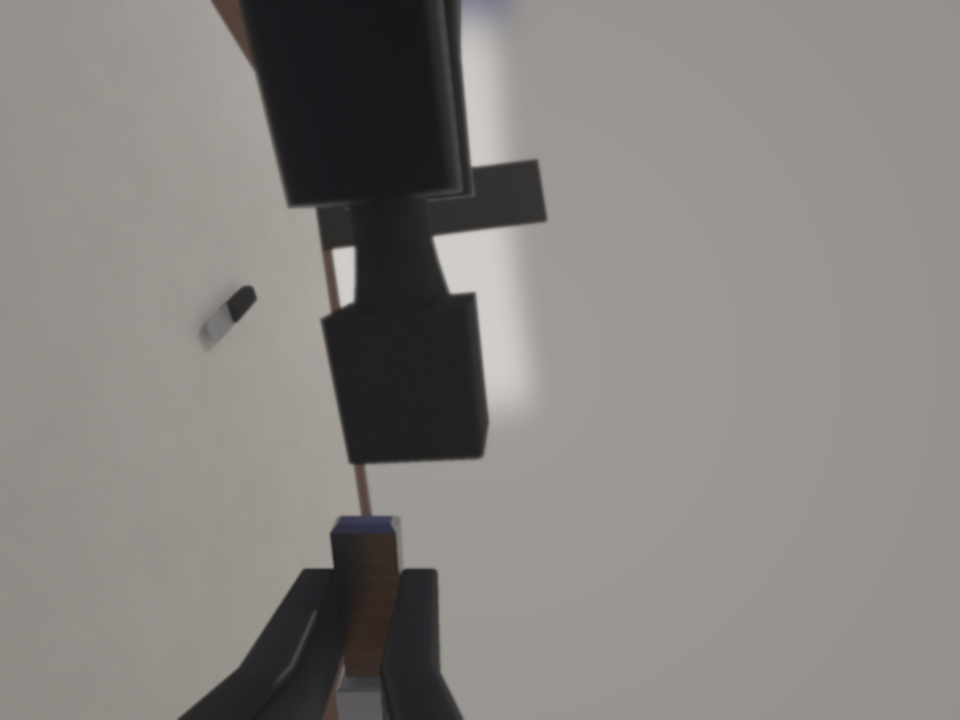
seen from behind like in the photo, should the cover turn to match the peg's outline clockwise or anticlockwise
anticlockwise
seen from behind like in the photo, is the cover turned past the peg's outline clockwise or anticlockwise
clockwise
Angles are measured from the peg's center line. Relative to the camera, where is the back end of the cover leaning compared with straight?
Away from the camera
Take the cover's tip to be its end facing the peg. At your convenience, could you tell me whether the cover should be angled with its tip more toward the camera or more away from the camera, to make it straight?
Away
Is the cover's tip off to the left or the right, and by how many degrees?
The right, 5°
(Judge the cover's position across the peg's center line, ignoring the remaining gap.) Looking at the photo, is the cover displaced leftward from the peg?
No
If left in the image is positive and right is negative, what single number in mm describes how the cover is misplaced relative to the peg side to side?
-10.3 mm
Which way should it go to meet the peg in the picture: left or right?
Left
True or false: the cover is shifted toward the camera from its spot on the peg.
True
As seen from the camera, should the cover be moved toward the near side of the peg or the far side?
far
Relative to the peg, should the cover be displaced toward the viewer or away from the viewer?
Away from the viewer
